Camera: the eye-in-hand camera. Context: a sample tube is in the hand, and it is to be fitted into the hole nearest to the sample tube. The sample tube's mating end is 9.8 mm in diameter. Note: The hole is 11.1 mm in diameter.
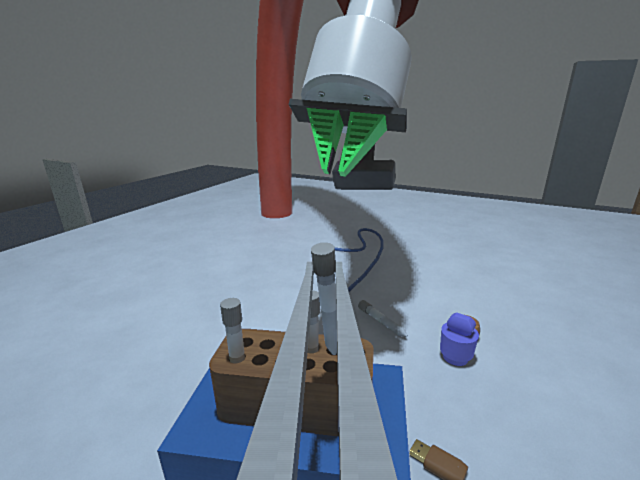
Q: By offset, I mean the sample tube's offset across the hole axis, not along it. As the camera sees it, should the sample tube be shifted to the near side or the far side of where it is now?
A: the far side
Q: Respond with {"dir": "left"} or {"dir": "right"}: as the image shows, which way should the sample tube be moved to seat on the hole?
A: {"dir": "left"}
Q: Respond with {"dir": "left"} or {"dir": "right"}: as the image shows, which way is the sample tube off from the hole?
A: {"dir": "right"}
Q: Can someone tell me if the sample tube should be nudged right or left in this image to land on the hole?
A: It should be nudged left.
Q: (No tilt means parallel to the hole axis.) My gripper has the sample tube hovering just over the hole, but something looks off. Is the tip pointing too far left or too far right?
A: Too far right.
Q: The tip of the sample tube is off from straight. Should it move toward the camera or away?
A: toward
